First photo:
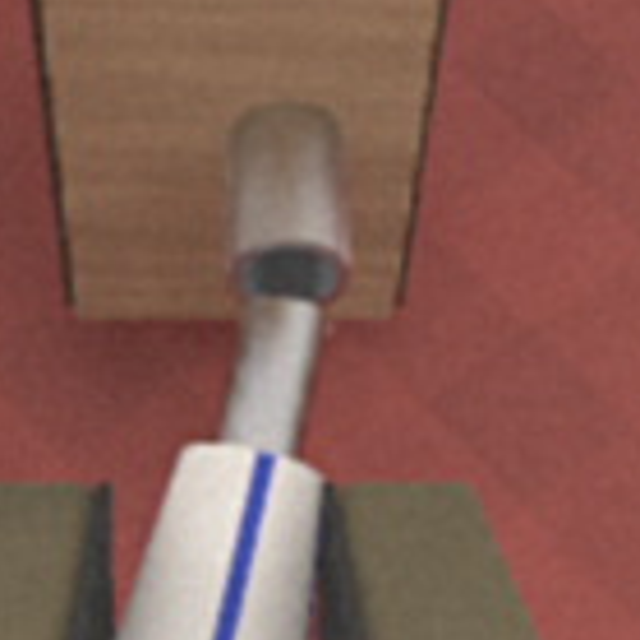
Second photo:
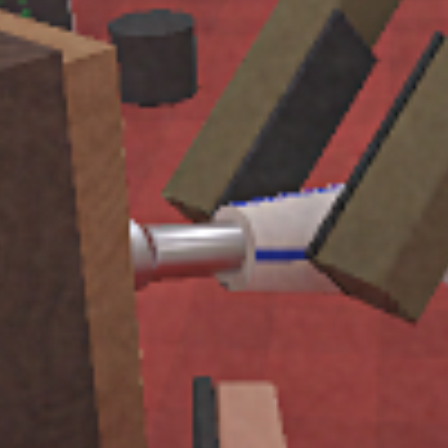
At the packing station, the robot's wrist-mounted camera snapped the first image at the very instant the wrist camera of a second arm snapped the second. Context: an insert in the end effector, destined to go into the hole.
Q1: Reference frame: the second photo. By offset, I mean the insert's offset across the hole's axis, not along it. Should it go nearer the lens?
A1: Yes
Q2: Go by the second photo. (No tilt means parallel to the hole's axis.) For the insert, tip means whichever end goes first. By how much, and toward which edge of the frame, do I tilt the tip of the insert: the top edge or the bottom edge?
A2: 18° toward the bottom edge
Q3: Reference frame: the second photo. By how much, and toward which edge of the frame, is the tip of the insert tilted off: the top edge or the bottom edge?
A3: 18° toward the top edge
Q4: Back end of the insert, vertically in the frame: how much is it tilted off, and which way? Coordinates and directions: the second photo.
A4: 18°, down
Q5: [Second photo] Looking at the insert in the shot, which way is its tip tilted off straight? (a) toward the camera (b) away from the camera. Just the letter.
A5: b
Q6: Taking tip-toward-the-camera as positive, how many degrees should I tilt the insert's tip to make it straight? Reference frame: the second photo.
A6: 3 degrees
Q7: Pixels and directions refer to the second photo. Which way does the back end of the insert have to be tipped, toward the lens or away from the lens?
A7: Away from the lens
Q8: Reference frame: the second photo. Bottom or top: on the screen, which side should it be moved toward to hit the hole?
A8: top
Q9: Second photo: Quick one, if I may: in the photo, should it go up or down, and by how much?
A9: Up, 1.3 mm
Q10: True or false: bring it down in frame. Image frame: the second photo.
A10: False
